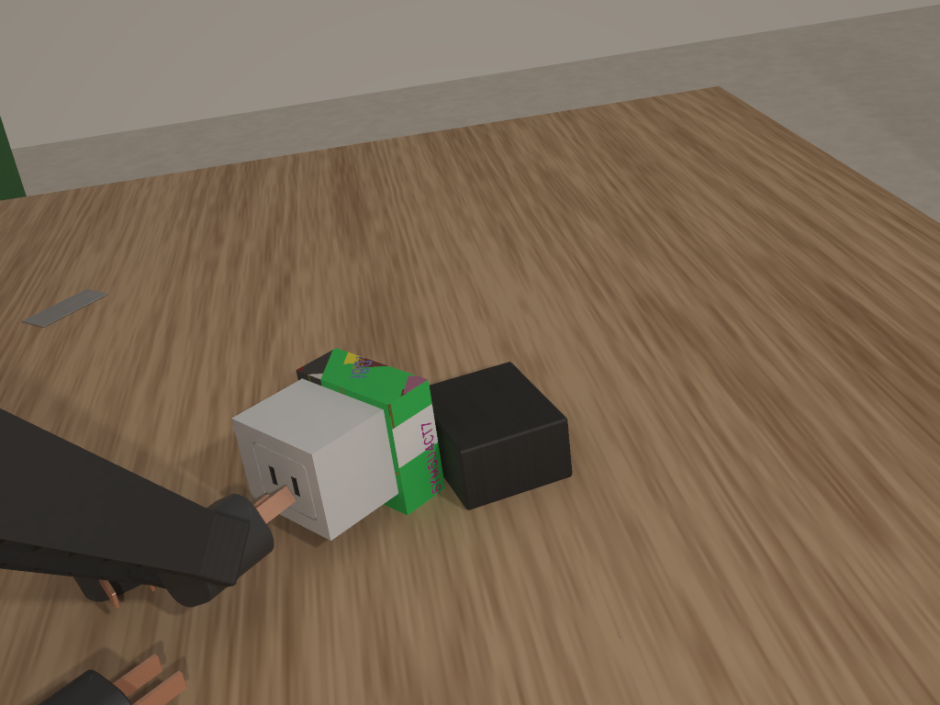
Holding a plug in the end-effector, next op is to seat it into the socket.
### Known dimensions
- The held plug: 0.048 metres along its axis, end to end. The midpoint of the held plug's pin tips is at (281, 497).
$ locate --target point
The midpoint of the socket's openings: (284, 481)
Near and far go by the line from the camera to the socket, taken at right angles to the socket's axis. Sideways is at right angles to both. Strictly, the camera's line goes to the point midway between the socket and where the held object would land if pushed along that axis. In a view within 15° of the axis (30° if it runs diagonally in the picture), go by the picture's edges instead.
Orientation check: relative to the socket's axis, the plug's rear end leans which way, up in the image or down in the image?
down

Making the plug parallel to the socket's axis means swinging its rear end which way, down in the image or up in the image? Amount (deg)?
up, 4°

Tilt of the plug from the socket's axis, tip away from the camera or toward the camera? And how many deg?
away, 7°

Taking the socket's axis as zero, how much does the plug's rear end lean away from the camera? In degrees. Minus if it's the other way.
-7

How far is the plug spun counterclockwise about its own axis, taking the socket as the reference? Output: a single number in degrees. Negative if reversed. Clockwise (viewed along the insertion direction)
32

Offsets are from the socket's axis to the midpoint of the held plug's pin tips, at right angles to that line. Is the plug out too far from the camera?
No

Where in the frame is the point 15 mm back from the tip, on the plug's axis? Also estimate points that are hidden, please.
(251, 519)

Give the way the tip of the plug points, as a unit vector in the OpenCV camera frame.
[0.56, -0.43, 0.71]

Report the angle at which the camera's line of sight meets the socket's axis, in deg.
63°

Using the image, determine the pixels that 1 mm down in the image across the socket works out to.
2.8

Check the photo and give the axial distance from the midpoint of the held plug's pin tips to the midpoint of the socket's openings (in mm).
5.2 mm

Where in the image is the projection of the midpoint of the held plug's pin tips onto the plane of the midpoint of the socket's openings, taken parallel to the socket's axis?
(292, 490)

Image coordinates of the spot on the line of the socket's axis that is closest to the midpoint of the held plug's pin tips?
(273, 488)

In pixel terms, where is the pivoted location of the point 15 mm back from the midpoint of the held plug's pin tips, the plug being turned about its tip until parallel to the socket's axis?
(247, 518)

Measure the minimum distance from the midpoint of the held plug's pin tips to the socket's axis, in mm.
4.7 mm
